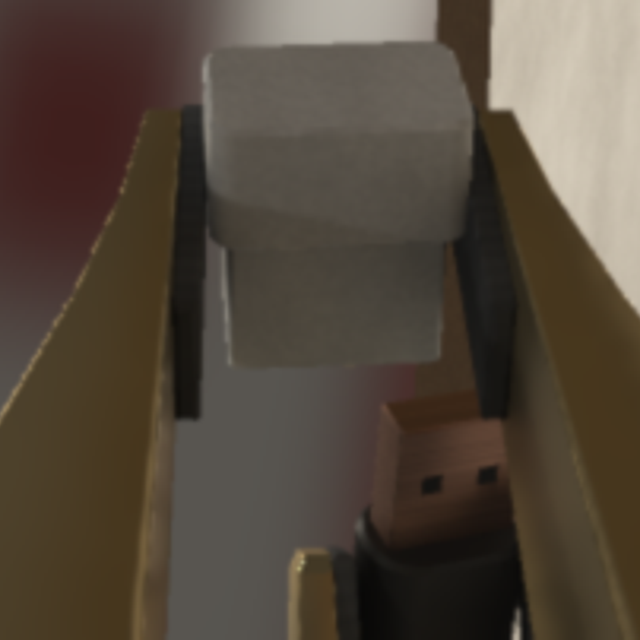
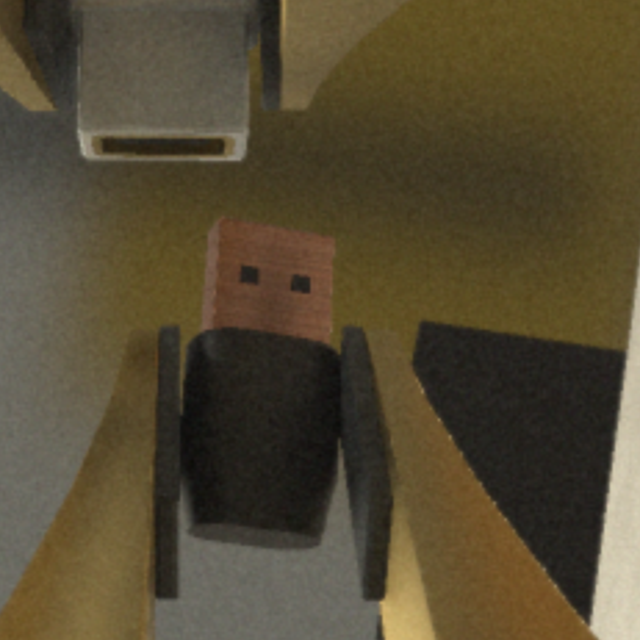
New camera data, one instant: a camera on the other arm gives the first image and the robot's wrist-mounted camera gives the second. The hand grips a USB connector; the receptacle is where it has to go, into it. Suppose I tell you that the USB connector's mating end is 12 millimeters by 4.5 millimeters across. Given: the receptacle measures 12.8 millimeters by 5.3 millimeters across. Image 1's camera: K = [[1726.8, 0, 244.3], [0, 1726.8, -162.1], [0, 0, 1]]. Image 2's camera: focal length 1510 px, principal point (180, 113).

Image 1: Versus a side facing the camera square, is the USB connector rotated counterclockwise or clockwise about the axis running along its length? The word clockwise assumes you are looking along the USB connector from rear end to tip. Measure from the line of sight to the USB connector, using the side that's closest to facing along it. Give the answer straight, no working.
Clockwise

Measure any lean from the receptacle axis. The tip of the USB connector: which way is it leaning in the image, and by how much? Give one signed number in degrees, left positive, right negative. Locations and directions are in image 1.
-2.7°

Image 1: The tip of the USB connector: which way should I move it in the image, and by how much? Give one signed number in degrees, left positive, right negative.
2.7°
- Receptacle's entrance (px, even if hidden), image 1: (329, 329)
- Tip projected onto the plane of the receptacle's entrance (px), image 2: (270, 147)
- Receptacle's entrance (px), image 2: (163, 146)
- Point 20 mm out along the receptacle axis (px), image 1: (325, 510)
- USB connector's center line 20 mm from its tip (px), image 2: (259, 428)
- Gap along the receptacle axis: 9 mm
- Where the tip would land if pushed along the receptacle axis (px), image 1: (460, 322)
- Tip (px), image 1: (454, 407)

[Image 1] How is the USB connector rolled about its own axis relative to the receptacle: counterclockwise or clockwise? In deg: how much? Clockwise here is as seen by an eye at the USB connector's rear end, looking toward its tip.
15.4° clockwise

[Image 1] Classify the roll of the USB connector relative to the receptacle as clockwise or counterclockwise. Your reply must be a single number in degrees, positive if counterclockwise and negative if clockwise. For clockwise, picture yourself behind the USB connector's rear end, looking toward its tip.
-15.4

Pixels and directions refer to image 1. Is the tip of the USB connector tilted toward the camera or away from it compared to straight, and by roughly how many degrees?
Away from the camera, 7.2°

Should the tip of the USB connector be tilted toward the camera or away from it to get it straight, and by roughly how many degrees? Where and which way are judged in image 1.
Toward the camera, 7.2°

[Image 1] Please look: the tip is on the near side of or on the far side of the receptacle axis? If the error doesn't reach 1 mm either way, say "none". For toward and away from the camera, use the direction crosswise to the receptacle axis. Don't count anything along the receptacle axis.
Far side

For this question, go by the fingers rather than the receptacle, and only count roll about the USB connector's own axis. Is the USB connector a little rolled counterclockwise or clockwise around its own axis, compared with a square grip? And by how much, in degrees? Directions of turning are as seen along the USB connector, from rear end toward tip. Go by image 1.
15.6° clockwise
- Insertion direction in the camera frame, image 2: [0.01, -0.94, 0.34]
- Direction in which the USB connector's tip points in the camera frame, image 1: [0.06, -0.95, -0.30]
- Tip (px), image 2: (271, 233)
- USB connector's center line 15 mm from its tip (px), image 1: (438, 552)
